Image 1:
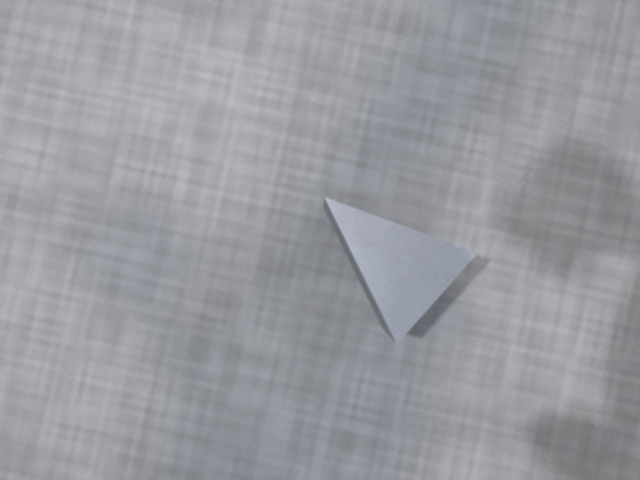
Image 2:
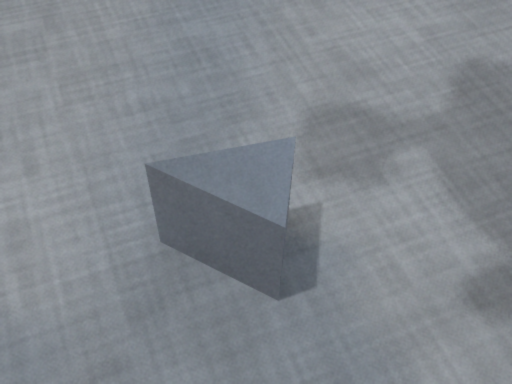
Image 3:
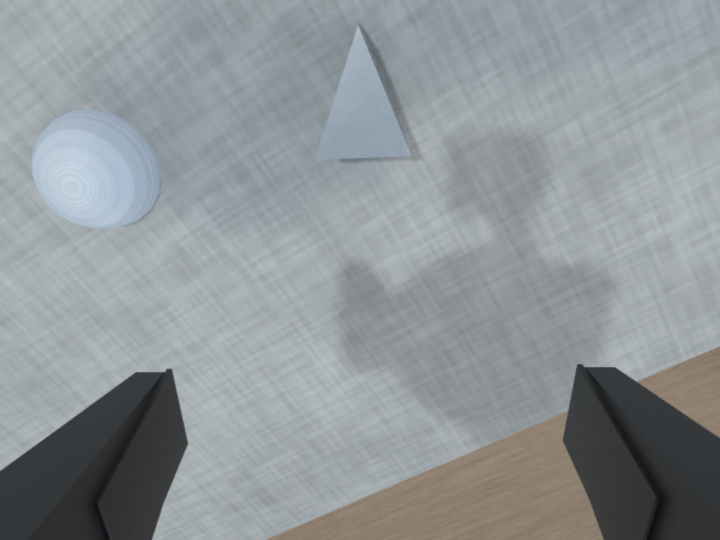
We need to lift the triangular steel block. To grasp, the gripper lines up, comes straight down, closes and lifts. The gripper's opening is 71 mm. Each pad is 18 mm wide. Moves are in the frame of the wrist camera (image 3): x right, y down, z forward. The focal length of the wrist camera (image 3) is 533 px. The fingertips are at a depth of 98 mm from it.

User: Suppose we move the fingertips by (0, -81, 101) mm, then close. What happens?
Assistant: It's held firmly, and lifts cleanly.

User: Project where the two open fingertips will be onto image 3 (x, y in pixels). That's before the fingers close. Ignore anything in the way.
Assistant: (270, 121) and (461, 117)

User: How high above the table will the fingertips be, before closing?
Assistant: 41 mm

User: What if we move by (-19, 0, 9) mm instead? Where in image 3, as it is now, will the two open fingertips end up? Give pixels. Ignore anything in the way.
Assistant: (102, 395) and (457, 392)

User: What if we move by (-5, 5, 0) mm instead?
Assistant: (155, 436) and (543, 432)
